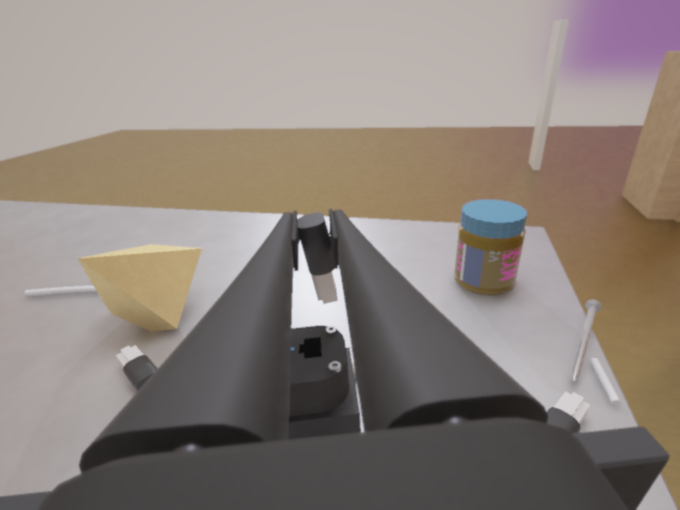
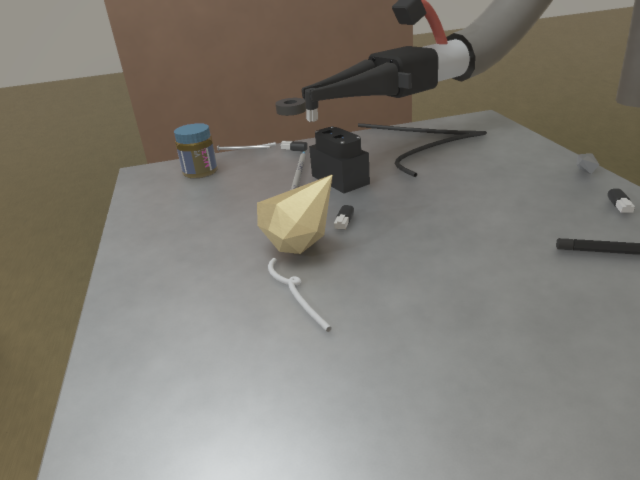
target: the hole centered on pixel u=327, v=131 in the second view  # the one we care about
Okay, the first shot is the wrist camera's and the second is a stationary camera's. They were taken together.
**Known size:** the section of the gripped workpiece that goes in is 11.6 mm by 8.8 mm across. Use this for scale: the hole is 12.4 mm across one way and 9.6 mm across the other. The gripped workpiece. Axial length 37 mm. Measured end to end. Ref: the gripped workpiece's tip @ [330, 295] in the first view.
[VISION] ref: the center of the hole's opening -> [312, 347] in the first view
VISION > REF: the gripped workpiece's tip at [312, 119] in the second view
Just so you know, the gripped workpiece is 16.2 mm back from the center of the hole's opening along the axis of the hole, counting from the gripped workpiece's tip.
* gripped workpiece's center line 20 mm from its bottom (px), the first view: [319, 256]
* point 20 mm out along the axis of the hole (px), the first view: [307, 309]
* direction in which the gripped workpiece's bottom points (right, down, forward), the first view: [0.19, 0.87, 0.46]
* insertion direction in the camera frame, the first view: [0.05, 0.88, 0.48]
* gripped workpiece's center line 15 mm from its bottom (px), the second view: [311, 107]
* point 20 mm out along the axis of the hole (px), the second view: [326, 115]
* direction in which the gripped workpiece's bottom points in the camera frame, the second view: [0.02, 0.79, 0.61]
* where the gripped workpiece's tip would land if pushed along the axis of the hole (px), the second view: [313, 132]
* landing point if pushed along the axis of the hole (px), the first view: [332, 324]
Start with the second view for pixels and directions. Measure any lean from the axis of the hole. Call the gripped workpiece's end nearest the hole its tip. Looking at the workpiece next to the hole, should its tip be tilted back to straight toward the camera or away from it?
Its tip should be tilted back toward the camera.
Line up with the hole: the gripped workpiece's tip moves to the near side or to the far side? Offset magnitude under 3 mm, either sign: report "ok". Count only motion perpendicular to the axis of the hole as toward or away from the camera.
ok
